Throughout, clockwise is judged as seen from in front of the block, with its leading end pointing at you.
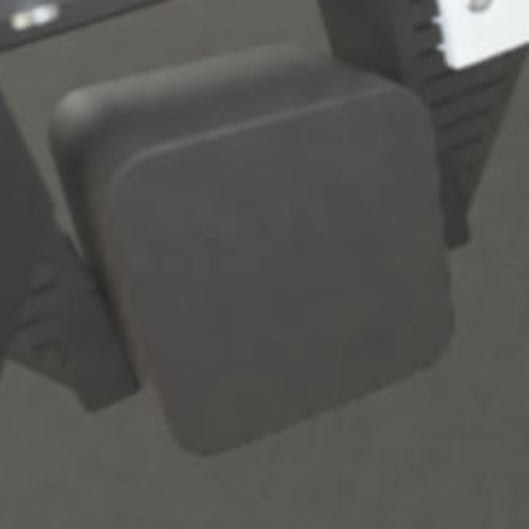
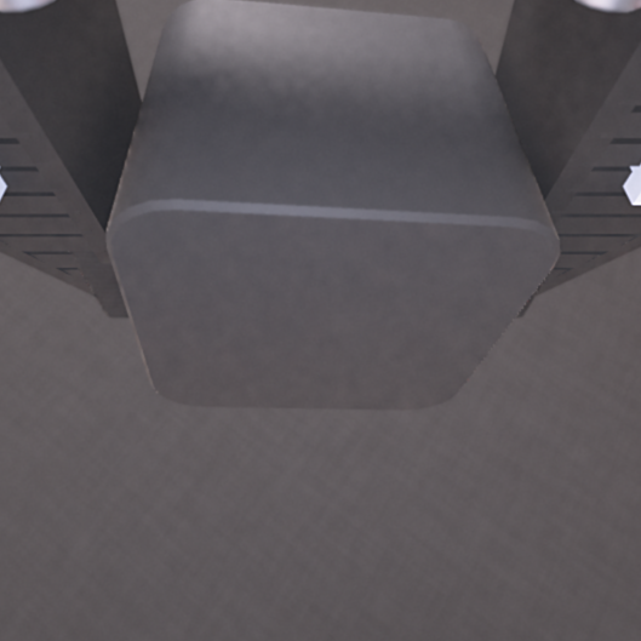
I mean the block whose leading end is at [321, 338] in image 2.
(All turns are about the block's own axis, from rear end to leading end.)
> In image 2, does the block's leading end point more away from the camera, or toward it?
Toward
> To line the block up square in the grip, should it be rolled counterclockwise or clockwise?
Counterclockwise
